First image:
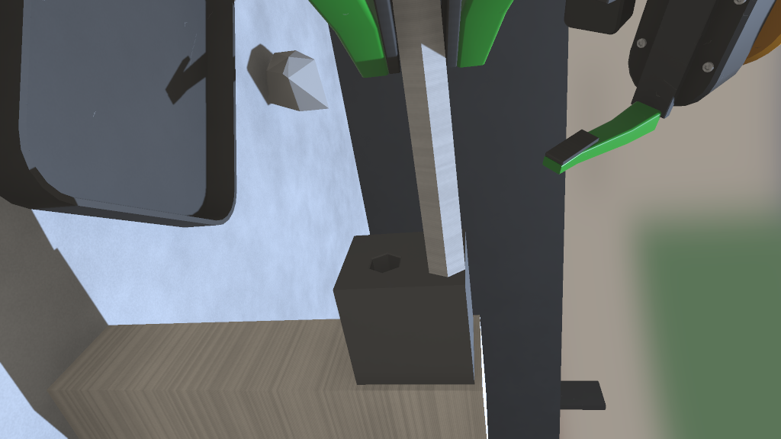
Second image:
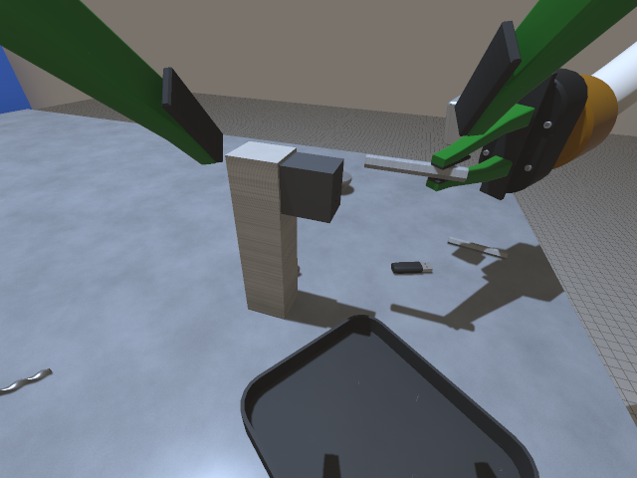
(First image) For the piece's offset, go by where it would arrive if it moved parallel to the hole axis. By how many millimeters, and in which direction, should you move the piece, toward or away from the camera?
26.2 mm away from the camera
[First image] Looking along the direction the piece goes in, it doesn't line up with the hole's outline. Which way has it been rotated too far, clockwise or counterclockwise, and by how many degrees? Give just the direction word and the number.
counterclockwise 6
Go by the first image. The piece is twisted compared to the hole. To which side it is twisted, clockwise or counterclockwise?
Counterclockwise
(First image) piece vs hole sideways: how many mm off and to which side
15.6 mm, right
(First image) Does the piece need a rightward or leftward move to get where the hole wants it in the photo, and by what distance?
Leftward, 15.6 mm
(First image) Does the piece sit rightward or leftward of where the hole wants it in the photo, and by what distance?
Rightward, 15.6 mm
